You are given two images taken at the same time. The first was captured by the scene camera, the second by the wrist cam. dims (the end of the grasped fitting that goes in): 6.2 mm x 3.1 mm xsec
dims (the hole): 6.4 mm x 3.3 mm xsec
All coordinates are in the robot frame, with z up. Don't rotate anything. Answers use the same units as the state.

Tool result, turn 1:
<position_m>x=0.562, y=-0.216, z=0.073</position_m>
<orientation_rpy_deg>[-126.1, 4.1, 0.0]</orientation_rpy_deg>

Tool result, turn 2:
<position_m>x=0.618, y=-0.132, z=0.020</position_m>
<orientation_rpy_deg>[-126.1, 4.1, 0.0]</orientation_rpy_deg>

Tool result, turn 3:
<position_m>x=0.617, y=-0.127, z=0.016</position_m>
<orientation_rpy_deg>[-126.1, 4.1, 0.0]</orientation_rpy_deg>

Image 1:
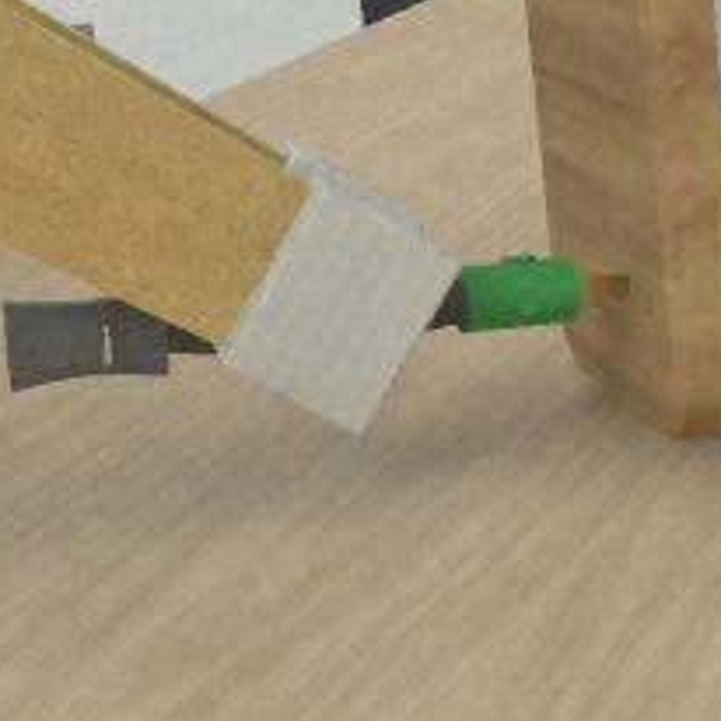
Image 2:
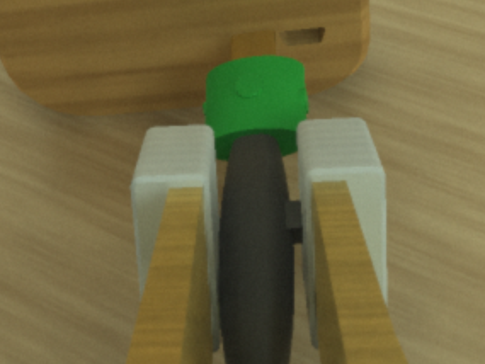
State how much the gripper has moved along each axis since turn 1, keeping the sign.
x=0.055, y=0.089, z=-0.057

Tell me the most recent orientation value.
[-126.1, 4.1, 0.0]
